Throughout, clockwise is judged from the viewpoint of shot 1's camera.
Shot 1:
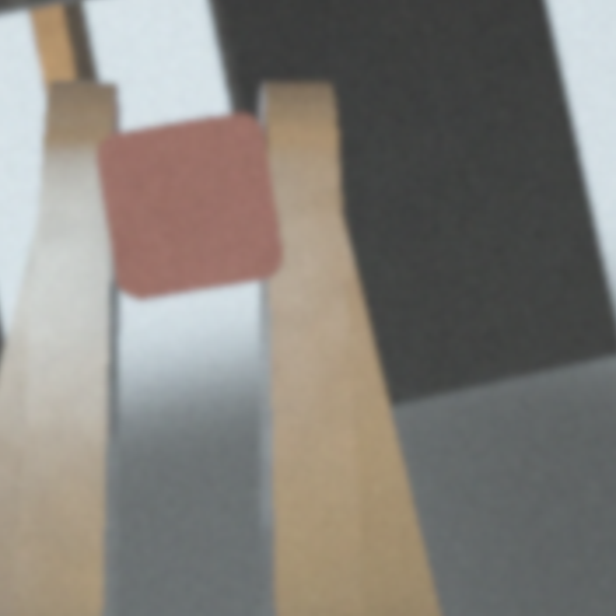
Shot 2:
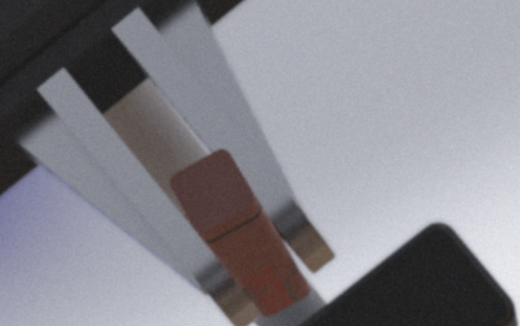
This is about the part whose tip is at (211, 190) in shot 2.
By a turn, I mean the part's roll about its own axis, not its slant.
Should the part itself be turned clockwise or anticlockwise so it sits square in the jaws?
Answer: Clockwise
